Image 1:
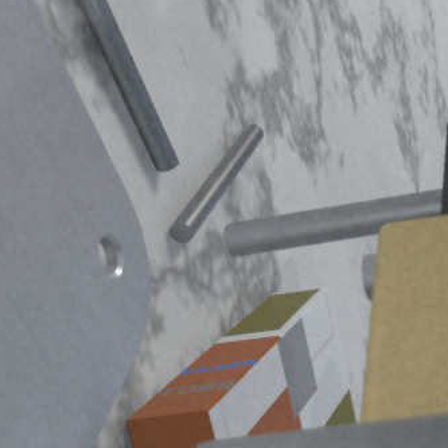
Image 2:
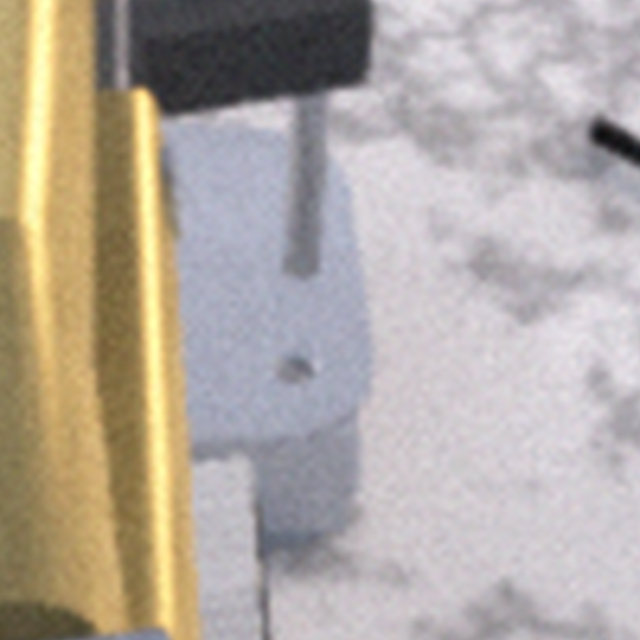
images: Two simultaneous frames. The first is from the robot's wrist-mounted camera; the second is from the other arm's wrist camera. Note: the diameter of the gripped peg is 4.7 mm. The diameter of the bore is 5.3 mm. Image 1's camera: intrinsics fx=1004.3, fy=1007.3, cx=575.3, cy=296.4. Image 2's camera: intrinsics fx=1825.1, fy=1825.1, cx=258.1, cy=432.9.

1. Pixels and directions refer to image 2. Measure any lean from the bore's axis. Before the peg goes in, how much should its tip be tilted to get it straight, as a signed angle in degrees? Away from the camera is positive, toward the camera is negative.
+2.2°

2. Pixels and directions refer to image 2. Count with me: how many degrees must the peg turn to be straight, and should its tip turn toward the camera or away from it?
2.2 degrees, away from the camera.

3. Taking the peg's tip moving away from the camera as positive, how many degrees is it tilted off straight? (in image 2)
-2.2°
